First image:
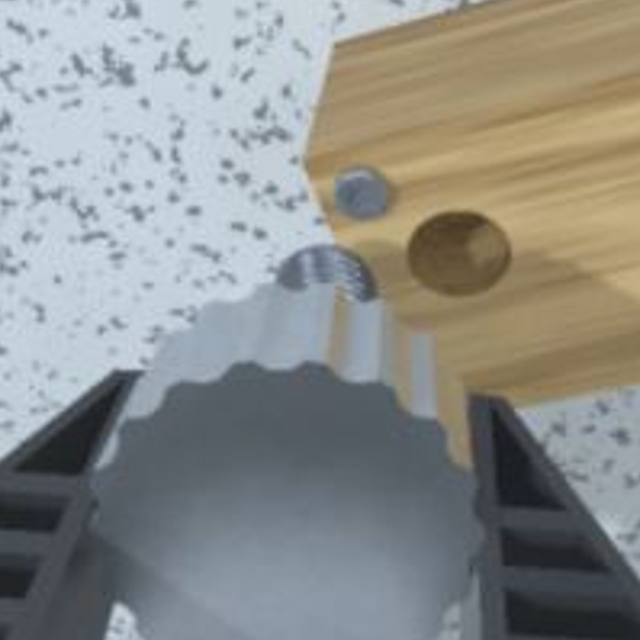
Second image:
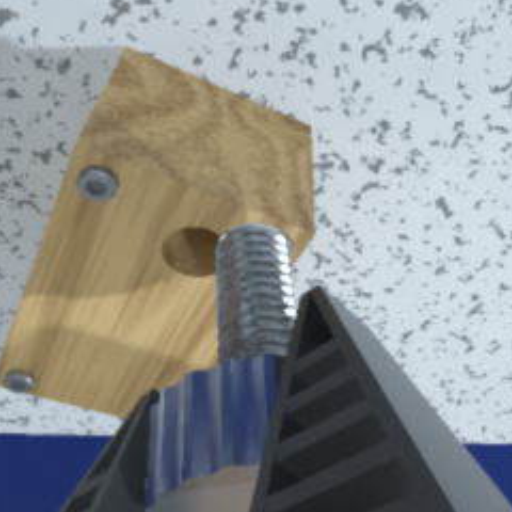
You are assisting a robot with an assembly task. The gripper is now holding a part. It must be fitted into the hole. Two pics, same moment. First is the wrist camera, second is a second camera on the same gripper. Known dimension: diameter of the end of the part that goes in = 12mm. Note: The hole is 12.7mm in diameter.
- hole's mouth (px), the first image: (459, 254)
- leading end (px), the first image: (326, 289)
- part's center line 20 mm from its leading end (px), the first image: (310, 388)
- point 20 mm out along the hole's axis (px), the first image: (462, 368)
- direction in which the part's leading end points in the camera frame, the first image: [-0.01, -0.29, 0.96]
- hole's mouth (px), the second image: (196, 252)
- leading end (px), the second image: (252, 244)
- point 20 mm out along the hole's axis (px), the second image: (179, 341)
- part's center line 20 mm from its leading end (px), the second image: (259, 356)
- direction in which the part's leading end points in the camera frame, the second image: [-0.12, -0.71, 0.70]
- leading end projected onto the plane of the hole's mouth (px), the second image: (254, 210)
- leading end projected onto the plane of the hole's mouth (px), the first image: (334, 245)
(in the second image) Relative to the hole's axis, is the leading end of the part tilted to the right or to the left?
left
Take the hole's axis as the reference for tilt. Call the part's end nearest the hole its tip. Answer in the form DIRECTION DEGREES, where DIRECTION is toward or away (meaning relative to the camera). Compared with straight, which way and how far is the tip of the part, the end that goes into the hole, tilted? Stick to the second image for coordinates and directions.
toward 7.9
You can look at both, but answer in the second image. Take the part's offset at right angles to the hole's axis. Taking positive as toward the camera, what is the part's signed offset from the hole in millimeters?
+11.9 mm
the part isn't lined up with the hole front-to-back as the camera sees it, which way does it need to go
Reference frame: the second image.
back, away from the camera
